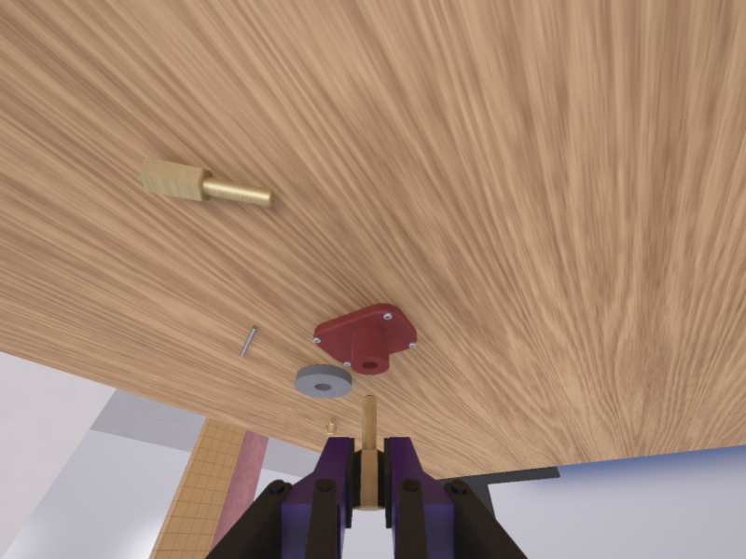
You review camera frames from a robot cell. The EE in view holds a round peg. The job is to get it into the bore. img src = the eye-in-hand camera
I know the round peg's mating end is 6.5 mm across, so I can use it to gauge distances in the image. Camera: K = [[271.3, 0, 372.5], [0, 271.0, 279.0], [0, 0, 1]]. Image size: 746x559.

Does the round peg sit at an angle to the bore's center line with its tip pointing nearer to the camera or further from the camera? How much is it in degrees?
0.0 degrees
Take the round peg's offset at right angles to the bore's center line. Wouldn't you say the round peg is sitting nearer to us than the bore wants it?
Yes
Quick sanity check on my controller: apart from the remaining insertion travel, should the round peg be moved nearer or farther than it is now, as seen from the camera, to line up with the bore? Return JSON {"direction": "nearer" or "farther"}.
{"direction": "farther"}
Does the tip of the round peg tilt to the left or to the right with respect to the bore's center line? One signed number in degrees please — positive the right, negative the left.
0.0
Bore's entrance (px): (370, 366)
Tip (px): (369, 397)
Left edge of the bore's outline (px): (362, 366)
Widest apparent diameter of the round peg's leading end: 11 px
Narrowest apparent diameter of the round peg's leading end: 4 px
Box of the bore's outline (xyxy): [362, 362, 378, 369]
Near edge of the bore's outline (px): (370, 362)
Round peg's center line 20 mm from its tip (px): (369, 444)
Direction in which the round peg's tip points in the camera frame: [0.00, -0.71, 0.71]
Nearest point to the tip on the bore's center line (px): (369, 400)
